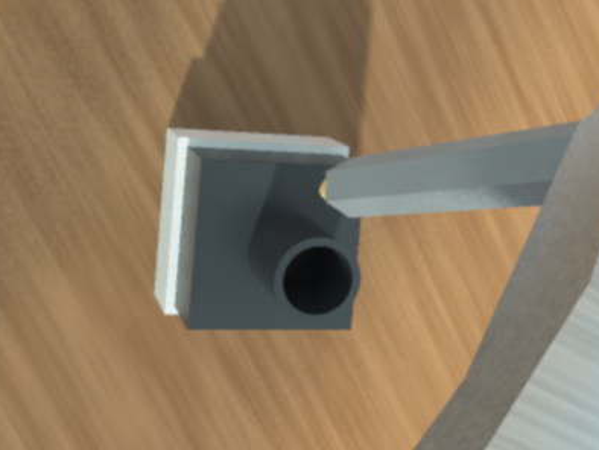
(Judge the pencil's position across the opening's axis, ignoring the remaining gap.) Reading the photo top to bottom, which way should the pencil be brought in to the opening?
Toward the bottom

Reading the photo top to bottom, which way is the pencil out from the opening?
Toward the top

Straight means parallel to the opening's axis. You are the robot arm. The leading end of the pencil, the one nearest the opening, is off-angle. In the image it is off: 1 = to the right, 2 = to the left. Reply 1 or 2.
2

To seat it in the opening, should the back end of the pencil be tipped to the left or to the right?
left

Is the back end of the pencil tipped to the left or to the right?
right

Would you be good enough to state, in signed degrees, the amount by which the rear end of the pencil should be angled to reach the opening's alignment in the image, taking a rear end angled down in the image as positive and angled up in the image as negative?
+10°

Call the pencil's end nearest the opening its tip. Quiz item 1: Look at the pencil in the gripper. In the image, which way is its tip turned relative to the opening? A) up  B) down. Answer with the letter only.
B

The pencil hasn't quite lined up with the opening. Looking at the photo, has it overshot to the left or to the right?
It has overshot to the left.
